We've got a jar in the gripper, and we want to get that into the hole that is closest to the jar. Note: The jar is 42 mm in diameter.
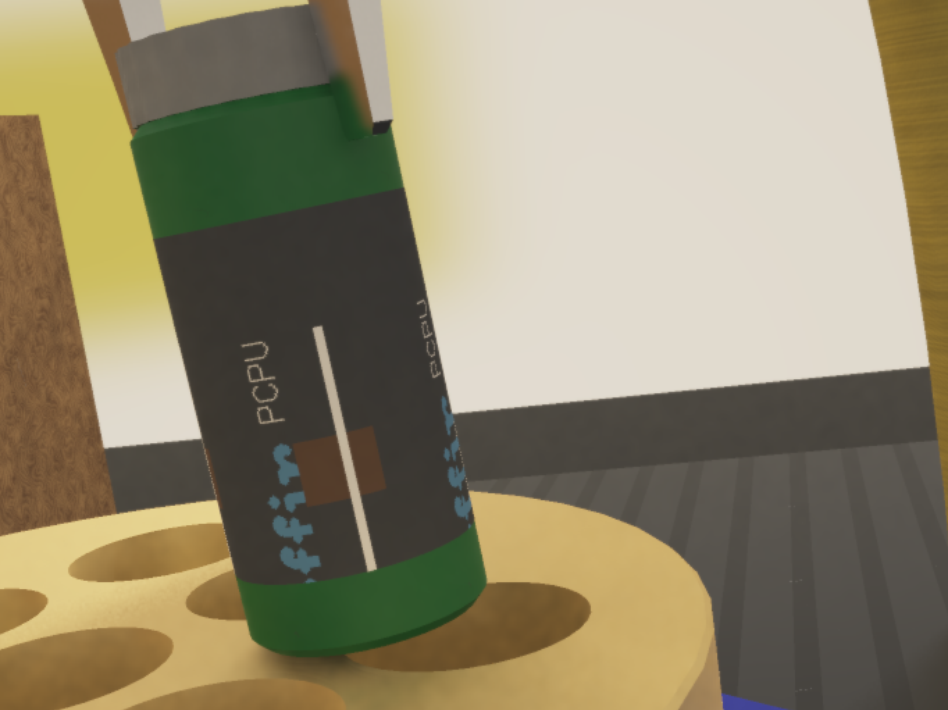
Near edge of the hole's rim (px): (476, 666)
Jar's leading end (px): (371, 614)
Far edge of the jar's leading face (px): (370, 585)
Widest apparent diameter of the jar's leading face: 219 px
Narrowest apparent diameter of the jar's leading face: 62 px
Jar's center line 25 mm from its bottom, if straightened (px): (349, 476)
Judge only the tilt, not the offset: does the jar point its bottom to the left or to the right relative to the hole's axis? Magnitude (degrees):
Right, 4°
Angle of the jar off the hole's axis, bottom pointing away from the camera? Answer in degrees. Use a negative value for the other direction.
-1
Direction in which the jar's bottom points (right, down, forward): [0.20, 0.96, 0.18]
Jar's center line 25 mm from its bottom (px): (340, 477)
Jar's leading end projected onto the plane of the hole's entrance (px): (373, 629)
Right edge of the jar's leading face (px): (477, 591)
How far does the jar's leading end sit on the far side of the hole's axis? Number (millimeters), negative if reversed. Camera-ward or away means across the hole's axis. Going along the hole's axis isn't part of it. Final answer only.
4.8
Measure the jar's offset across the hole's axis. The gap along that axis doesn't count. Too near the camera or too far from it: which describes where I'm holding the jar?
Too far from it.
